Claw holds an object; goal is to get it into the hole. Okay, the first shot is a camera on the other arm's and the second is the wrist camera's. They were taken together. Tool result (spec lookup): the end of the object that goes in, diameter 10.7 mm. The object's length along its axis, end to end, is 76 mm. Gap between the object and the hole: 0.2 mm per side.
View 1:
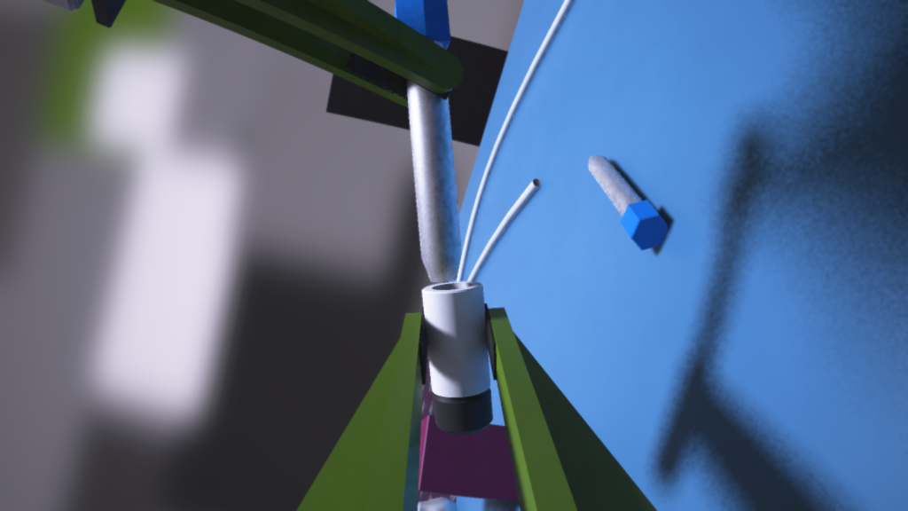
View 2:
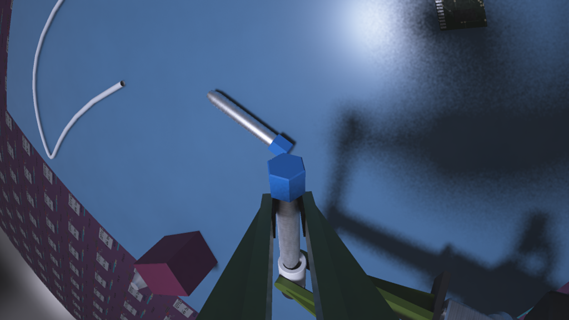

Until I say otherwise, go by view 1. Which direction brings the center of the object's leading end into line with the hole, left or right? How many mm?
right, 2 mm
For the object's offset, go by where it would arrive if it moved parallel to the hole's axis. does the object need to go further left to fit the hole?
no
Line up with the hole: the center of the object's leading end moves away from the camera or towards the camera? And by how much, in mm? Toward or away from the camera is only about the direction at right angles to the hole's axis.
0 mm
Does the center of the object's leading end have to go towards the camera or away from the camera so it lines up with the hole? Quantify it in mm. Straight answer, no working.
0 mm
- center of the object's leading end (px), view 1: [443, 279]
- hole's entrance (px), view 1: [452, 286]
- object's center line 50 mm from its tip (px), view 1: [427, 91]
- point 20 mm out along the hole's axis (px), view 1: [445, 210]
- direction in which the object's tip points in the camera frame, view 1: [0.09, 0.99, 0.10]
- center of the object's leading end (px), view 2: [290, 262]
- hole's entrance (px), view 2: [292, 261]
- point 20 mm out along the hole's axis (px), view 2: [291, 243]
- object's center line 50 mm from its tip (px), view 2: [287, 207]
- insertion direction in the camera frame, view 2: [0.04, 0.73, 0.68]
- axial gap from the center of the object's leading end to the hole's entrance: 2 mm
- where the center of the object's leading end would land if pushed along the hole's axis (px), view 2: [290, 264]
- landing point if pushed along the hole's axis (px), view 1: [444, 287]
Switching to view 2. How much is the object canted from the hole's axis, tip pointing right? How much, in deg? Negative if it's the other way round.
0
